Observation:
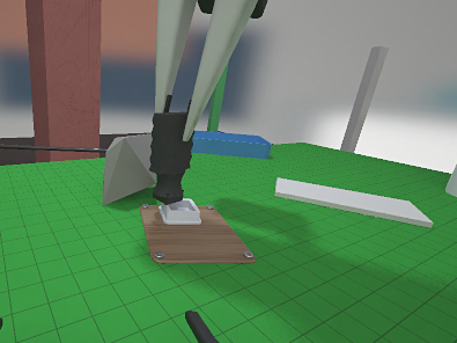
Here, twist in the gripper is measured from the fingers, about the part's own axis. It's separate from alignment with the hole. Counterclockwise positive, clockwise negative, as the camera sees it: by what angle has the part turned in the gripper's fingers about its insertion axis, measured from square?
-25°
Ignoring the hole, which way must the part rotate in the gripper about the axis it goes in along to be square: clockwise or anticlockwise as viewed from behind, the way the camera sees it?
anticlockwise
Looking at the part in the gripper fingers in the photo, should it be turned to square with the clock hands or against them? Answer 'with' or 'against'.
against
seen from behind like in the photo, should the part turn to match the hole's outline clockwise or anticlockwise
clockwise
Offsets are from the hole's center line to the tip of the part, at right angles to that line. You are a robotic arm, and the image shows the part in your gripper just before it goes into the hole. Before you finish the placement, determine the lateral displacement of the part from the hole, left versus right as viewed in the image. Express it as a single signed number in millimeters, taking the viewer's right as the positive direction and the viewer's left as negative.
-11.4 mm
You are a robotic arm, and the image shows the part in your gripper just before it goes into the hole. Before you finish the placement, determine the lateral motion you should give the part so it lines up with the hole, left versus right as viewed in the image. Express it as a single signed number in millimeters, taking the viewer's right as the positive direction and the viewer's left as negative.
+11.4 mm
